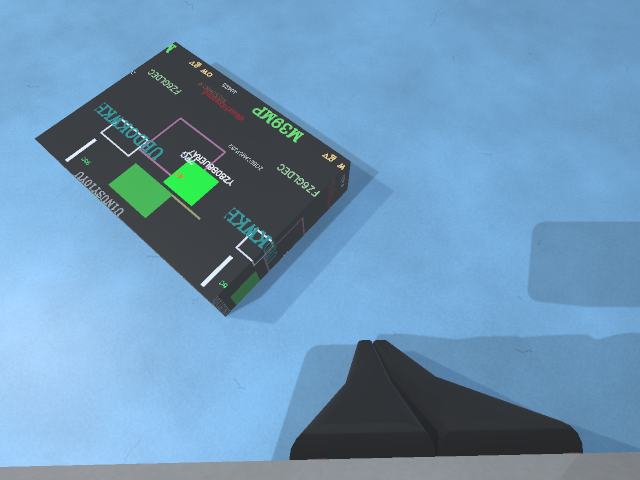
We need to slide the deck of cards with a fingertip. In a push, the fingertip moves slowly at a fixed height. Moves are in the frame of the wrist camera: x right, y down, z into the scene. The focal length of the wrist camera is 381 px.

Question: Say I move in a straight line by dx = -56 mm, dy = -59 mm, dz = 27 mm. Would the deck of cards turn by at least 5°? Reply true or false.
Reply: false

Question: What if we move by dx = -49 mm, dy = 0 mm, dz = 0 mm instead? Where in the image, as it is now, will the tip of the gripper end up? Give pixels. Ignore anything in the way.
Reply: (218, 353)
